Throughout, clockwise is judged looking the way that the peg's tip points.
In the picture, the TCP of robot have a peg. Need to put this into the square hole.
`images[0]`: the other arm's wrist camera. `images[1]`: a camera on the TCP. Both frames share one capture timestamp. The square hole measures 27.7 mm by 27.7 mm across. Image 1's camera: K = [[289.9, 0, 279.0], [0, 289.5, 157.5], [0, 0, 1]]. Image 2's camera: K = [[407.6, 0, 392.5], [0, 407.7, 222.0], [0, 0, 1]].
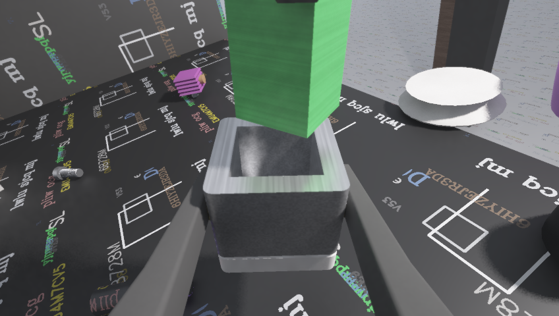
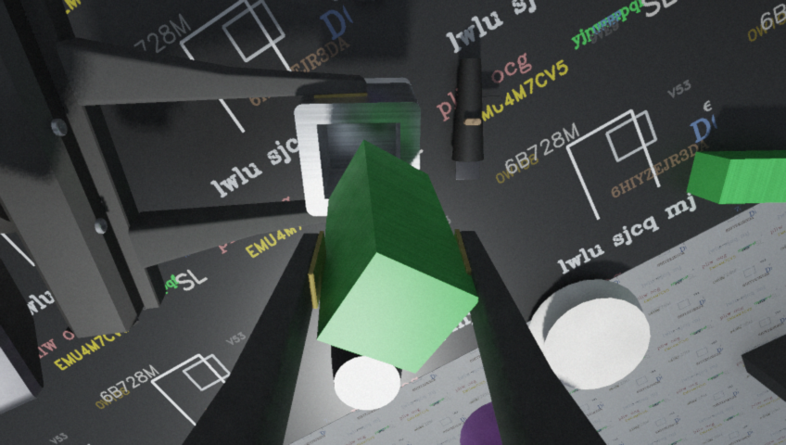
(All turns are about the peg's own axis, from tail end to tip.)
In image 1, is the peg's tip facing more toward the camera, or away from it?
Away
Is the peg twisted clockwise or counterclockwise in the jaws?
Clockwise
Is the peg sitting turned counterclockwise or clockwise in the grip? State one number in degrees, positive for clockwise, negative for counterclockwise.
31.9
